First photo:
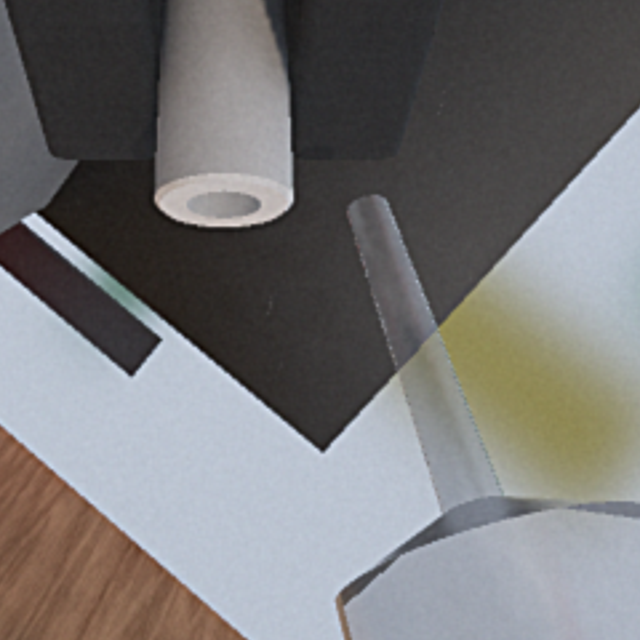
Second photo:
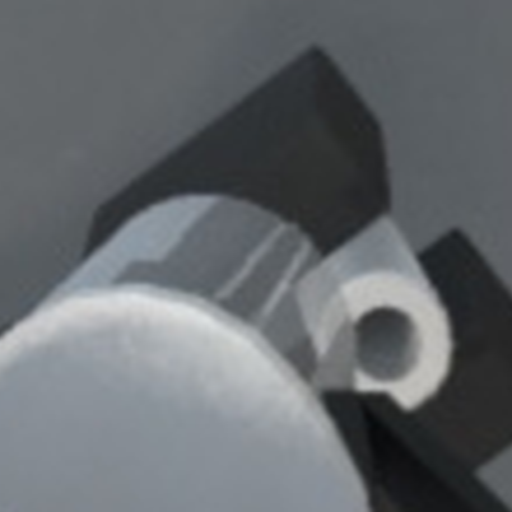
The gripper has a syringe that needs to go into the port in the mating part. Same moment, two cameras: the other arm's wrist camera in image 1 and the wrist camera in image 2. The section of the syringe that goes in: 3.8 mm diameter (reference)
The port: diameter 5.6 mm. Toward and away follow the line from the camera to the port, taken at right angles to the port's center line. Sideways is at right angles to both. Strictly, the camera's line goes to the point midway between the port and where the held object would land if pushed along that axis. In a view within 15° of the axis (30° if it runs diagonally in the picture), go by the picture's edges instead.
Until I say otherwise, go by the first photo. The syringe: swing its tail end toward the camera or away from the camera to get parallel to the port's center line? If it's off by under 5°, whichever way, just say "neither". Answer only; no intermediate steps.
away

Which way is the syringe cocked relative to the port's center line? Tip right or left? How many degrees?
left, 12°
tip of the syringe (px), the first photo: x=366, y=207
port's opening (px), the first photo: x=223, y=205
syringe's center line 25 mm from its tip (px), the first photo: x=497, y=572
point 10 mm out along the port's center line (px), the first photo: x=223, y=339
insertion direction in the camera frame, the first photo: [0.00, -0.89, 0.46]
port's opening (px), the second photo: x=385, y=344
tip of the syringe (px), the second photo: x=289, y=243
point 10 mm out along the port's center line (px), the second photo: x=407, y=391
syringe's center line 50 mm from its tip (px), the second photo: x=107, y=490
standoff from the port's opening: 0.6 mm
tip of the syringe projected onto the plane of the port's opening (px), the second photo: x=288, y=241
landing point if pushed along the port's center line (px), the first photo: x=366, y=199

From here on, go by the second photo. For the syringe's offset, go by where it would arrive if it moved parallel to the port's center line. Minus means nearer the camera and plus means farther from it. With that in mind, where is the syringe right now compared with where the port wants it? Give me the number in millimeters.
-9.9 mm

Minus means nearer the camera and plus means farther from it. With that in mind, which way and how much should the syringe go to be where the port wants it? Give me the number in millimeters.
+9.9 mm

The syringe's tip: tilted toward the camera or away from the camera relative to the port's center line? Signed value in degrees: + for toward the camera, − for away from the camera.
-8
